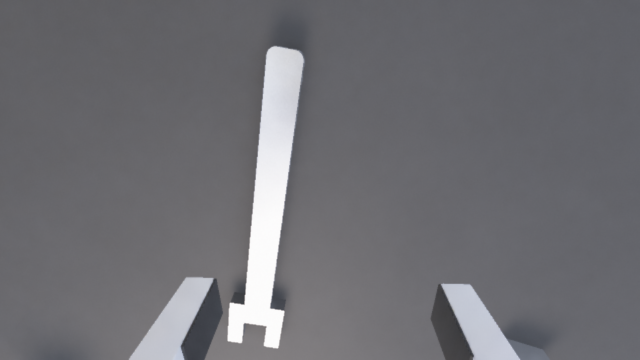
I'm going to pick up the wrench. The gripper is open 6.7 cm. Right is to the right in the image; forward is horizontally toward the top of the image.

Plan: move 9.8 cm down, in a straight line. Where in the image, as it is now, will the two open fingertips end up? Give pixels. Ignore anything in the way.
(274, 172) and (382, 174)

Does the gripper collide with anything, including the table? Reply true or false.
true

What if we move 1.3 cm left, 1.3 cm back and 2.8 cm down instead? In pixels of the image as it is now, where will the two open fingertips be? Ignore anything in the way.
(217, 266) and (375, 270)

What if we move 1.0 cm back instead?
(224, 317) and (429, 323)

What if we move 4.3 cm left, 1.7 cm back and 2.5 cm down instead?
(146, 277) and (304, 281)
